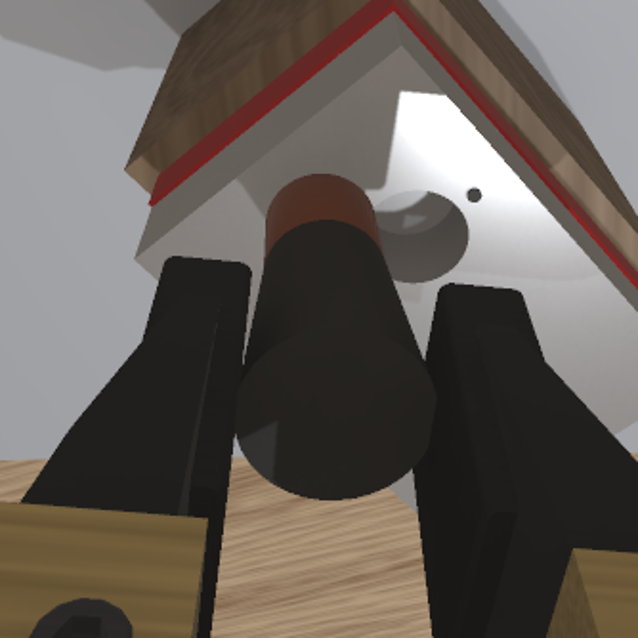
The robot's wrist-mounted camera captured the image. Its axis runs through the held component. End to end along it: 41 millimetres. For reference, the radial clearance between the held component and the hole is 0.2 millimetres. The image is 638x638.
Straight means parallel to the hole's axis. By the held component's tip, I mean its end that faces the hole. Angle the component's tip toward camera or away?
toward
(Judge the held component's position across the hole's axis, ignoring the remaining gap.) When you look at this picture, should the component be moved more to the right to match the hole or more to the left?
right
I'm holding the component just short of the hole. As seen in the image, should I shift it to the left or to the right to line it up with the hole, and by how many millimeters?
To the right, 12.4 mm
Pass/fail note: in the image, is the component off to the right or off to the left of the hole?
Off to the left
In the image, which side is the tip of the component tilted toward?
Left
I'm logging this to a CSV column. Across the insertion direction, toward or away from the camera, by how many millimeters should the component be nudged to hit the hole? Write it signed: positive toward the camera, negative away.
-6.1
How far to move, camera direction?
6.1 mm away from the camera.
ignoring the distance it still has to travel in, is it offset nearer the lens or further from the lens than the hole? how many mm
nearer the lens, 6.1 mm
